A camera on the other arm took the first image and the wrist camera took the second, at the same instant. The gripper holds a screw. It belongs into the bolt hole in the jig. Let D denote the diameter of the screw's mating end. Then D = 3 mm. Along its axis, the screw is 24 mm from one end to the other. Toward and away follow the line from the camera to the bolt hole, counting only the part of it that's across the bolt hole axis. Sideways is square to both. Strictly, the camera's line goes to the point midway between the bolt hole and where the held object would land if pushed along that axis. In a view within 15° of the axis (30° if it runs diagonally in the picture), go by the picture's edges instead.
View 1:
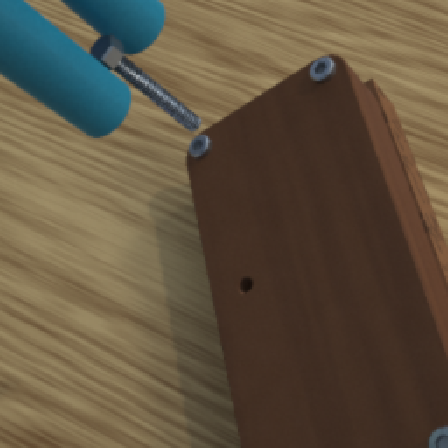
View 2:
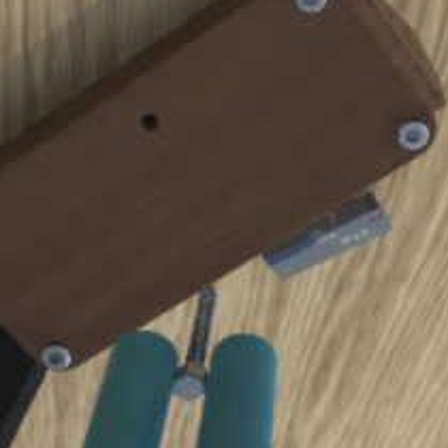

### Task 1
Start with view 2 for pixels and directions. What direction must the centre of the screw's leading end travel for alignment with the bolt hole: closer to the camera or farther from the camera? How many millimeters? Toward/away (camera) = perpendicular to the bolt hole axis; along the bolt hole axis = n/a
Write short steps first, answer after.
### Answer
View 2: leading end at [209, 292], bolt hole at [149, 122]
View 1: leading end at [195, 124], bolt hole at [245, 284]
Let g be the gap along the axis, d the offset away from view 2's camera, and s the offset to the right in view 2
s ≈ 18.6 mm
In view 2 it looks 22.7 mm out along the axis: 0.46 g + 0.88 d - 0.09 s = 22.7
In view 1 it looks 22.4 mm out along the axis: 0.66 g - 0.75 d + 0.02 s = 22.4
Solving: g = 40.7 mm, d = 6.4 mm
=> Closer, 6.4 mm
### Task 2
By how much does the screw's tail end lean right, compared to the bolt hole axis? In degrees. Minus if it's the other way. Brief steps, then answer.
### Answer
Leading end at [209, 292]
20 mm back along its center line: [192, 372]
If it were straight, that would be at [193, 373]
The difference has a component of 1.4 px left
At about 6.8 px/mm, that's 1.4 / 6.8 = 0.2 mm
Its tail end leans asin(0.2 / 20) = 1° that way, so its leading end points right
=> -1
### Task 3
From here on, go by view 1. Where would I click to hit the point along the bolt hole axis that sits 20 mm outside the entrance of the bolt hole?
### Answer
[188, 248]
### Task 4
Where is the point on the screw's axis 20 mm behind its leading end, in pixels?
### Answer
[116, 60]
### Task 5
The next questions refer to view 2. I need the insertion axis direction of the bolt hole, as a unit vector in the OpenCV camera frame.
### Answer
[0.01, -0.30, 0.95]
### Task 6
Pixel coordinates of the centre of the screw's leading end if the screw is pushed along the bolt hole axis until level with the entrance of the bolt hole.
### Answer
[231, 174]
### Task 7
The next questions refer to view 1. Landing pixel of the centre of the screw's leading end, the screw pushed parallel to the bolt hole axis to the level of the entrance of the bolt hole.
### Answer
[310, 221]
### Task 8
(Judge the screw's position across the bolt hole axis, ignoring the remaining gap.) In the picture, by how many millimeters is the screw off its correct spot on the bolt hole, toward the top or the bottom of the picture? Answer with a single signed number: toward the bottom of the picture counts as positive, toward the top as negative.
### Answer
-19.2 mm
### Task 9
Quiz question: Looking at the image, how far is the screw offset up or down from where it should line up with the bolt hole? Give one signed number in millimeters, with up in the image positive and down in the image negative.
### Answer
+19.2 mm
